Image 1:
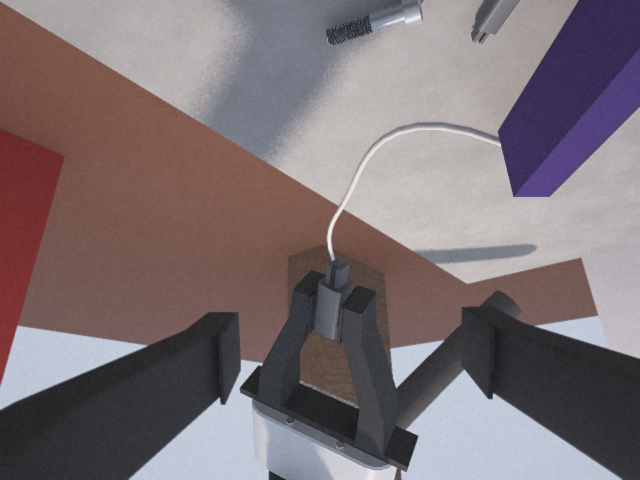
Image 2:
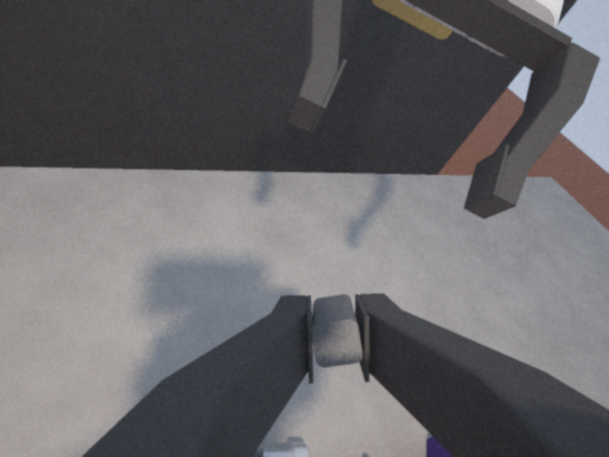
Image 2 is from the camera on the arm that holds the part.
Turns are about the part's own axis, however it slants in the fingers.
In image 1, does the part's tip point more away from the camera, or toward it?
Toward

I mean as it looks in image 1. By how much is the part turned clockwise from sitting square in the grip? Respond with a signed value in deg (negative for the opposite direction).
8
